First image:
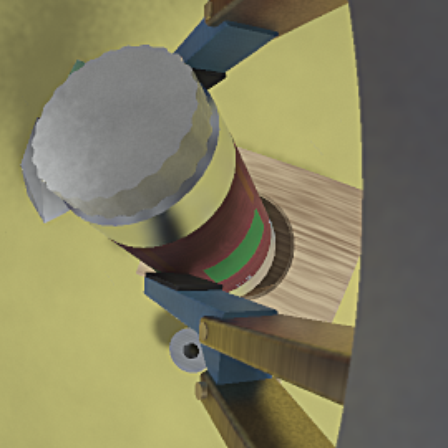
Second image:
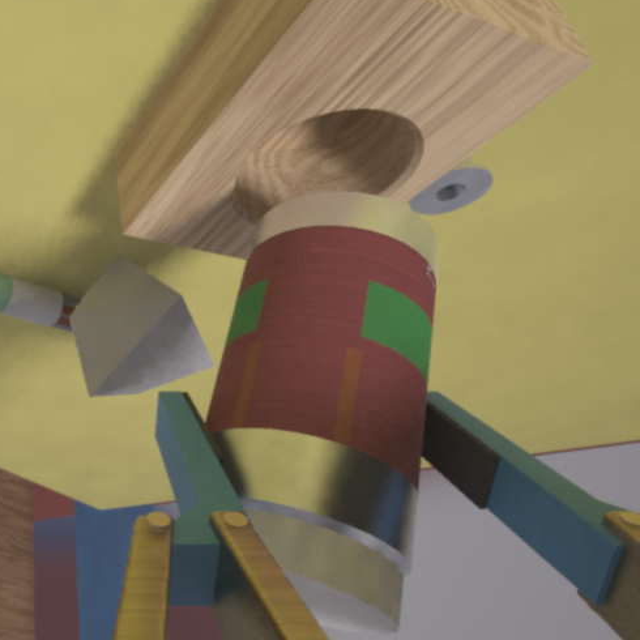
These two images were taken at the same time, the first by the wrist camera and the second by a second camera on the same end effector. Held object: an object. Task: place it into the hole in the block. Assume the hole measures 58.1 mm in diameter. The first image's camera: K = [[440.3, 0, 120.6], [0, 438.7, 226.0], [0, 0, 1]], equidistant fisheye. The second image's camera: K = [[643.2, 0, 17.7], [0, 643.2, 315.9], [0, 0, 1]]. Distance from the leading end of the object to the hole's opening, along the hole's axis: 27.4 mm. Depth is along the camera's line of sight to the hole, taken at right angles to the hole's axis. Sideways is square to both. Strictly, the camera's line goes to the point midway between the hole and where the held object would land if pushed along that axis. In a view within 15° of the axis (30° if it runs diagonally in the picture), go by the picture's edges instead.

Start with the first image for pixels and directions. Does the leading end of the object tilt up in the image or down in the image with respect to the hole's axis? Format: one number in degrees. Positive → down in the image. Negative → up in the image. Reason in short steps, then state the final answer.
Leading end at (220, 247)
50 mm back along its center line: (186, 206)
If it were straight, that would be at (183, 252)
The difference has a component of 46.4 px up in the image
At about 2.59 px/mm, that's 46.4 / 2.59 = 17.9 mm
Its tail end leans asin(17.9 / 50) = 21° that way, so its leading end points down in the image
Answer: 21

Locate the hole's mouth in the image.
(238, 244)

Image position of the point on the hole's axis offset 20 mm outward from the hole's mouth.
(228, 246)

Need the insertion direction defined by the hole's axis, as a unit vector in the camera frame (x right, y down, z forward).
[0.49, 0.01, 0.87]

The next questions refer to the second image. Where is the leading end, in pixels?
(340, 245)

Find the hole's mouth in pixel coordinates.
(322, 176)

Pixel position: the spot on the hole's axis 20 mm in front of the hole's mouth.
(336, 223)

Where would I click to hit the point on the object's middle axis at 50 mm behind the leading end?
(317, 376)

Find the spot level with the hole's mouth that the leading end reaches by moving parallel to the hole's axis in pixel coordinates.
(321, 180)

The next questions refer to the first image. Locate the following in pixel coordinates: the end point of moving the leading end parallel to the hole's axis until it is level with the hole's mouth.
(234, 245)
